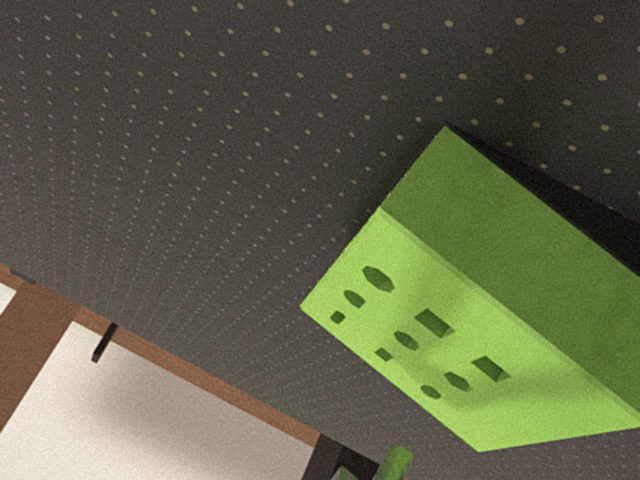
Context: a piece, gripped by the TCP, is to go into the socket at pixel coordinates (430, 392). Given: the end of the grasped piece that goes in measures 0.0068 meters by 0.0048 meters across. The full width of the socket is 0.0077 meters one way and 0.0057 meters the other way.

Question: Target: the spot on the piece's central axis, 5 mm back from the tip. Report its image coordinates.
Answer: [393, 468]
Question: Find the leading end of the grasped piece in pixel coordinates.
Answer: [401, 452]
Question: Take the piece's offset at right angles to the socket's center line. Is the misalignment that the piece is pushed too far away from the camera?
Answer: No
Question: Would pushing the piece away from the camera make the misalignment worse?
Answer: No
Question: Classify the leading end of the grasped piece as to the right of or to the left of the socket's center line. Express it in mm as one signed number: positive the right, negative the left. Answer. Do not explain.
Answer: +1.9
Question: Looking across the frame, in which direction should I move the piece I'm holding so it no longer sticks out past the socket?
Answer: To the left.
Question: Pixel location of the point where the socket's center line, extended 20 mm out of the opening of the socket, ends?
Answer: [392, 452]
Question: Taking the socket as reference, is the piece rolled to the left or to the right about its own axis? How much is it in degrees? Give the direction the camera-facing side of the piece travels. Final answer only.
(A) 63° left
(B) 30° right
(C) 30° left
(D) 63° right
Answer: B
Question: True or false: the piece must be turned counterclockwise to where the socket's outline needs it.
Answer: True
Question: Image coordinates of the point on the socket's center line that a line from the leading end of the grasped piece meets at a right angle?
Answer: [391, 455]
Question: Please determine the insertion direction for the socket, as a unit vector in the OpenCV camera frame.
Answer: [0.58, -0.69, 0.43]
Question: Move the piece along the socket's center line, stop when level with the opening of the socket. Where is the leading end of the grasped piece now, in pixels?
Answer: [442, 387]
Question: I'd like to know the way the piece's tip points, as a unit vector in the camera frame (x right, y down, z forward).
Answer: [0.50, -0.57, 0.65]
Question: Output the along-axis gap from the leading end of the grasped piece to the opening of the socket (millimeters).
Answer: 20.7
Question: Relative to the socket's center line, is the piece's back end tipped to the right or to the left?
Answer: Right
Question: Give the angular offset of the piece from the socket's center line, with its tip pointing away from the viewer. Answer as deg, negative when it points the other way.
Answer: +14
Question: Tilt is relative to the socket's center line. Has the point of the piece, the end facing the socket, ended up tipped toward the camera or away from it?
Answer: Away from it
